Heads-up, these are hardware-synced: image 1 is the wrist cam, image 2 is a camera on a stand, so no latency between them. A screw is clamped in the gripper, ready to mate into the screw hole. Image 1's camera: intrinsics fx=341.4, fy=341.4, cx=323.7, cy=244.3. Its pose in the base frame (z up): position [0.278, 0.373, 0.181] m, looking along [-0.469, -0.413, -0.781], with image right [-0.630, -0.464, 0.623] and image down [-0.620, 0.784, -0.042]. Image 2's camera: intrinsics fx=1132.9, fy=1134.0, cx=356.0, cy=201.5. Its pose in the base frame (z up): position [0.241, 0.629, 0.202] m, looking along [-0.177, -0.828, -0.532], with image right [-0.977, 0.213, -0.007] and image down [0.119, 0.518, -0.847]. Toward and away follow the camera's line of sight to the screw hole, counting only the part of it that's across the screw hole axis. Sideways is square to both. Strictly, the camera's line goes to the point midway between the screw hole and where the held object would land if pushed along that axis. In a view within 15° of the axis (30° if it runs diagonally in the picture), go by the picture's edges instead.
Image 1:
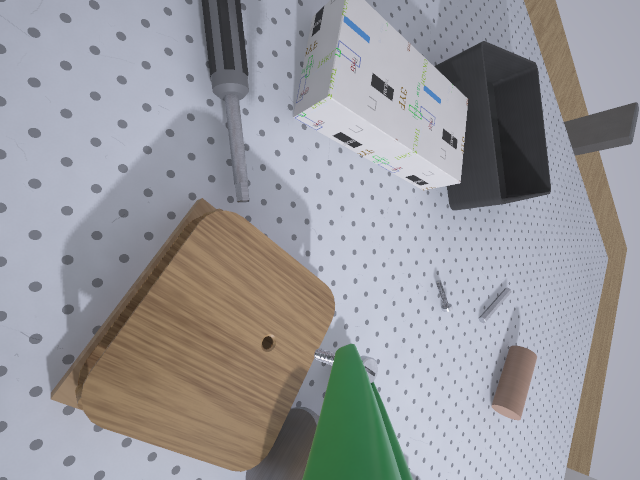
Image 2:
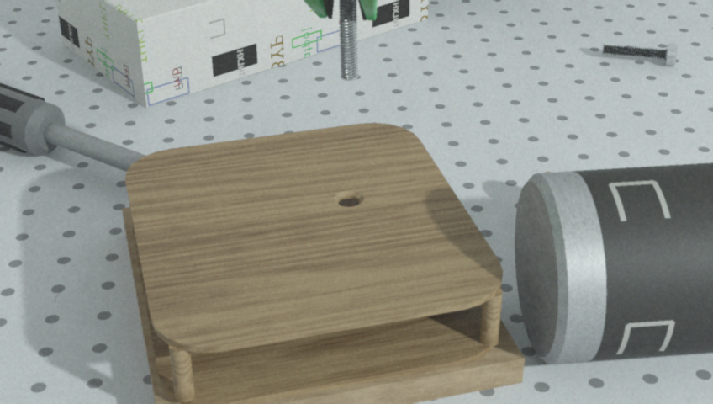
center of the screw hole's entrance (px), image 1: (268, 343)
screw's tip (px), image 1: (318, 354)
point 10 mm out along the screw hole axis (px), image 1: (278, 346)
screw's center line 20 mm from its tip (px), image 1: (350, 364)
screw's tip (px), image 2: (349, 77)
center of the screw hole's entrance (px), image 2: (348, 198)
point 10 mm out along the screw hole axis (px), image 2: (348, 169)
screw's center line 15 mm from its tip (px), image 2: (348, 27)
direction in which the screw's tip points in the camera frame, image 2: [0.01, 0.85, 0.53]
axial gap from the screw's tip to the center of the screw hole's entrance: 37.7 mm
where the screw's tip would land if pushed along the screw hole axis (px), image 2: (350, 193)
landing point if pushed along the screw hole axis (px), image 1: (273, 338)
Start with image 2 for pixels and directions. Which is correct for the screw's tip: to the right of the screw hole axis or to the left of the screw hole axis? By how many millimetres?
0.5 mm right
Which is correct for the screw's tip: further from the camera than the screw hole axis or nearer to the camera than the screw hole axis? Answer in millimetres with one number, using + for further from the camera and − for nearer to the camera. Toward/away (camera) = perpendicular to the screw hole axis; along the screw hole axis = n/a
3.2
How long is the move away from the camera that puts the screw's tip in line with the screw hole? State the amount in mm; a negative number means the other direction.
-3.2
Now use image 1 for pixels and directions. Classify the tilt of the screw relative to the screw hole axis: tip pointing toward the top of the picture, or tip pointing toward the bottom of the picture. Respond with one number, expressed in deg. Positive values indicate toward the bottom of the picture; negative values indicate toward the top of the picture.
0.1
